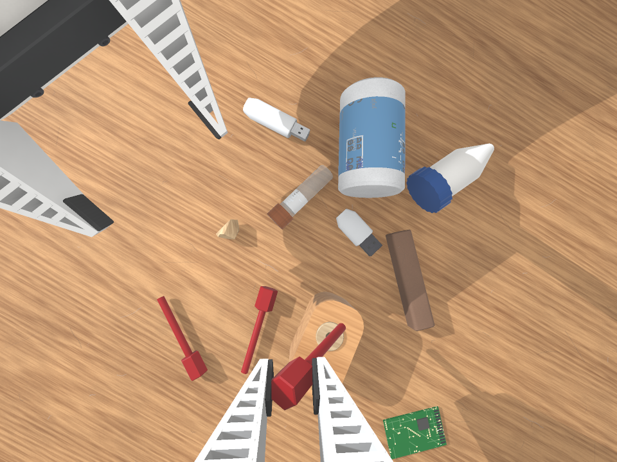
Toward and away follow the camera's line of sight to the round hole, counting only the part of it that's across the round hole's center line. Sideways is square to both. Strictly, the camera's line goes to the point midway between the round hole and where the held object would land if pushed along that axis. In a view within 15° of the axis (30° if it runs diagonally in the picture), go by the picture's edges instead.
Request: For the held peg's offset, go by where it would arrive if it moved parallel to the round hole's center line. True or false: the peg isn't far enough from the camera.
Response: True
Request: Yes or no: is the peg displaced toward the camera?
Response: Yes
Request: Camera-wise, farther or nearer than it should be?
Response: Nearer
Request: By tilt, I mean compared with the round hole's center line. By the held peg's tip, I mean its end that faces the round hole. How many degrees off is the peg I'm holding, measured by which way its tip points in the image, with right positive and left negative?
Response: 32.2°
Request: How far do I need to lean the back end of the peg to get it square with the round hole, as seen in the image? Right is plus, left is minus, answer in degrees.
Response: 32.2°
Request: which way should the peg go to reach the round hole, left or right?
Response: left
